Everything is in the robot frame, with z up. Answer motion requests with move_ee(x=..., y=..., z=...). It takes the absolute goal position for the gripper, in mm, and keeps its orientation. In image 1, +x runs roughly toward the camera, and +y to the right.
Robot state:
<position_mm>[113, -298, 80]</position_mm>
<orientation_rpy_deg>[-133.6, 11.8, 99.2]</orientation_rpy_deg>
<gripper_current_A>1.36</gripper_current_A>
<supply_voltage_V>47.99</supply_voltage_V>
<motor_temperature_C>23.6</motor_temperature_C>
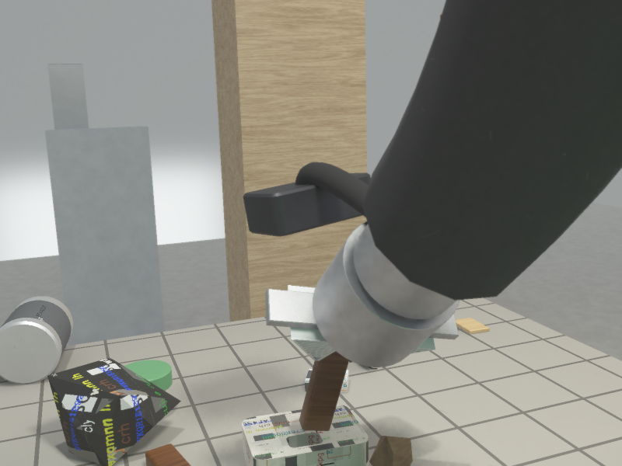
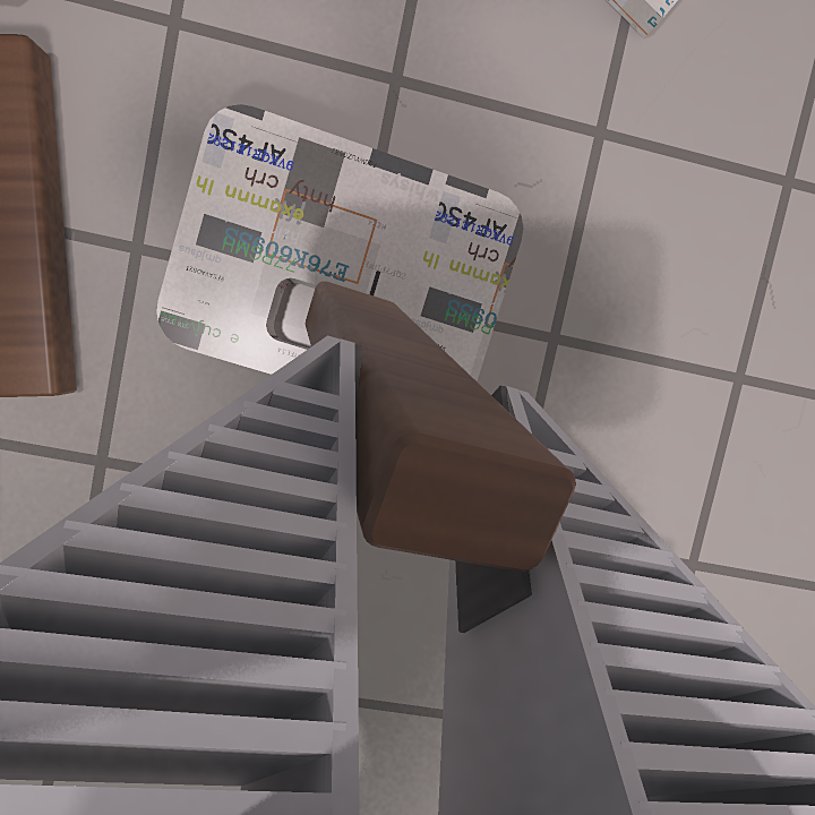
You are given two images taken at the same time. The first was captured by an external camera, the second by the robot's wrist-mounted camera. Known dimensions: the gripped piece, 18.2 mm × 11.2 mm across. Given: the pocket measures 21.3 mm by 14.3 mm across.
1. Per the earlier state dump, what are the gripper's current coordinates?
[113, -298, 80]
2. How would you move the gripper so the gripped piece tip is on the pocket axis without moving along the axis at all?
move_ee(x=117, y=-305, z=80)
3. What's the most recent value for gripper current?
1.36 A
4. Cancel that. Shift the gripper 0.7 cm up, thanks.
move_ee(x=113, y=-298, z=87)
